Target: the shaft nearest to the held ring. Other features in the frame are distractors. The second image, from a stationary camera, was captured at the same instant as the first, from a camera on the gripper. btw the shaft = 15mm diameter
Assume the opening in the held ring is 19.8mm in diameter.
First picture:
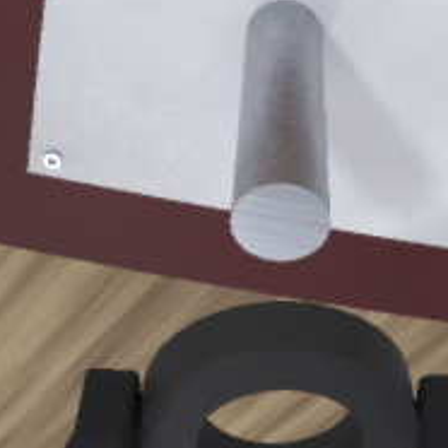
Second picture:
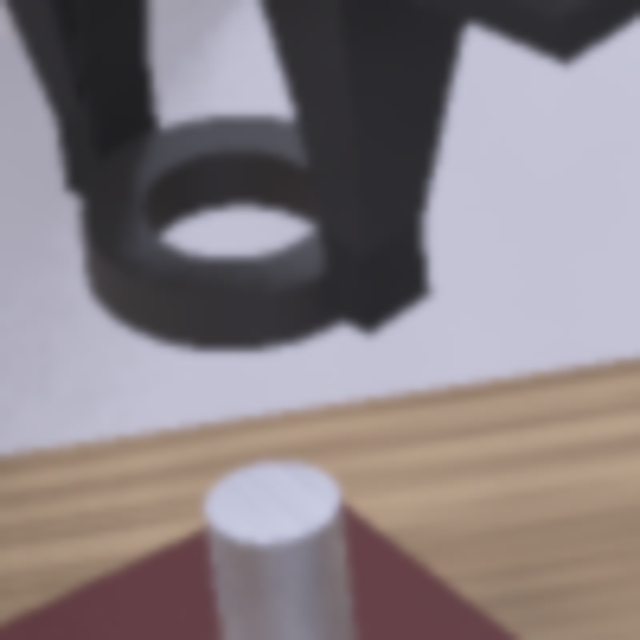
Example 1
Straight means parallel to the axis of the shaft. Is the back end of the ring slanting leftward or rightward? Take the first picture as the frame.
It slants rightward.
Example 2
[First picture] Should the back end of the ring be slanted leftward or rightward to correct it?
It should be slanted leftward.
